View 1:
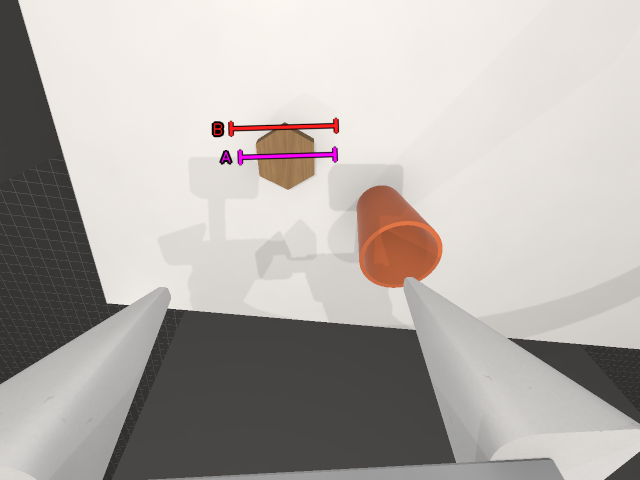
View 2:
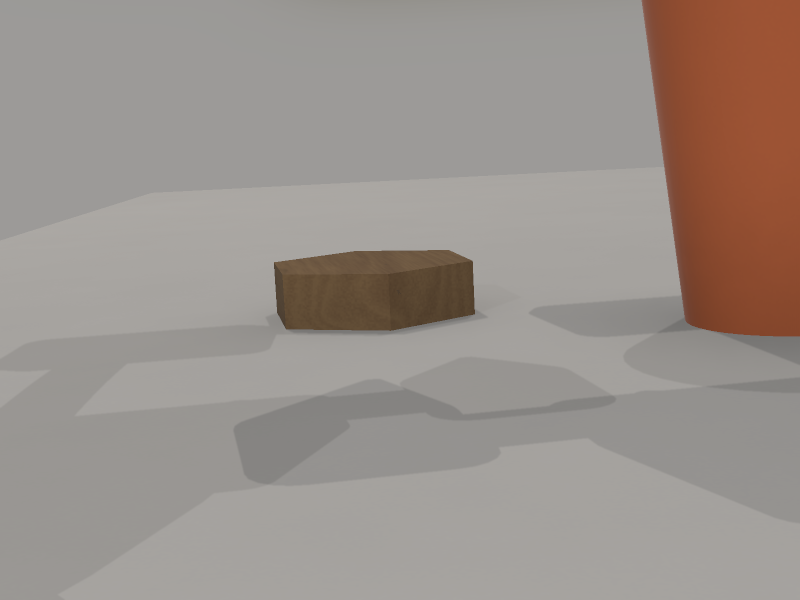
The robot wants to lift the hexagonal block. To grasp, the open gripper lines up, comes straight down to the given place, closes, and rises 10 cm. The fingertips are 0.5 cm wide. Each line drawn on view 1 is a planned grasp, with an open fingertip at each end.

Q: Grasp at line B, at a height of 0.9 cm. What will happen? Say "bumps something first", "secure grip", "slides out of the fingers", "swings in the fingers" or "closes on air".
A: slides out of the fingers
